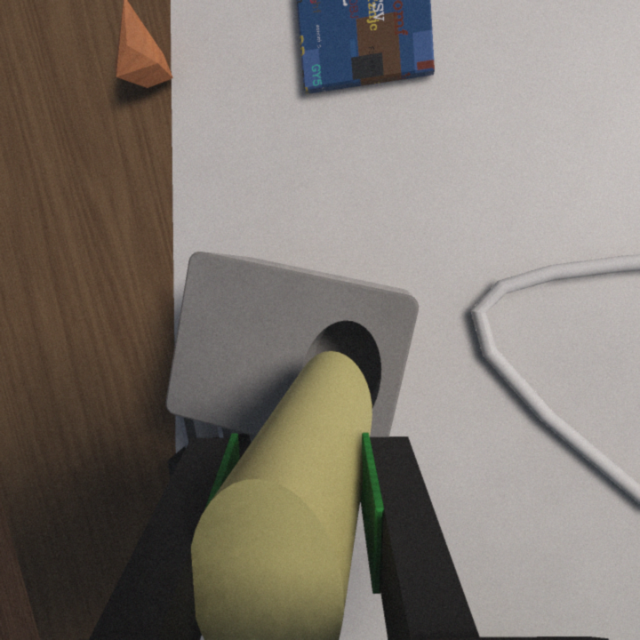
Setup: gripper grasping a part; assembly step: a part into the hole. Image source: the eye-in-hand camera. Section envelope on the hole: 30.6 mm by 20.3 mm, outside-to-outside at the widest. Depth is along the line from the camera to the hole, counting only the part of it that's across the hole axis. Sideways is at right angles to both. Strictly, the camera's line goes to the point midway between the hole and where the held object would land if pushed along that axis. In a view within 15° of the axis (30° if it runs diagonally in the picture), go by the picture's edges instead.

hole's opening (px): [339, 379]
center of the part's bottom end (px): [331, 412]
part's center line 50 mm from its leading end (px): [270, 577]
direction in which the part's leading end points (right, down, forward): [0.17, -0.19, 0.97]
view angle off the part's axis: 24°
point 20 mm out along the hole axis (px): [329, 401]
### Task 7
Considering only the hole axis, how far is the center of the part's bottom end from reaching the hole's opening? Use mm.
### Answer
Can't tell exactly from nearly end-on: about 8 to 20 mm. A look from the side would help.
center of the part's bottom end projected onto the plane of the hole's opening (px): [338, 396]
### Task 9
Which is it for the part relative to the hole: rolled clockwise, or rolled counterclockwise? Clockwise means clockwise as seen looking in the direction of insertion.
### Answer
counterclockwise
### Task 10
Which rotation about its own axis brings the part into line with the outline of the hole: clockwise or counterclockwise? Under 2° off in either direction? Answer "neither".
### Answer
clockwise
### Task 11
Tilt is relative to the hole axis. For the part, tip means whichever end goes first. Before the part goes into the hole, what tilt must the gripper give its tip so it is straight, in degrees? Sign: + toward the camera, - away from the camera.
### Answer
-5°
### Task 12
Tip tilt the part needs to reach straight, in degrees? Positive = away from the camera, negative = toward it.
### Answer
+5°
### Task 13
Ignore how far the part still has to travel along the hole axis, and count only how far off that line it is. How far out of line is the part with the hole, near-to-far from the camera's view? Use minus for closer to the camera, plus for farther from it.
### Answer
+4.1 mm
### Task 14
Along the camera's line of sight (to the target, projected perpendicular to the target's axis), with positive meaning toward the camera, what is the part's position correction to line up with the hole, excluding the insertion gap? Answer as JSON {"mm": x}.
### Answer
{"mm": 4.1}
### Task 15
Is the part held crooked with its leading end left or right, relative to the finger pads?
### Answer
right
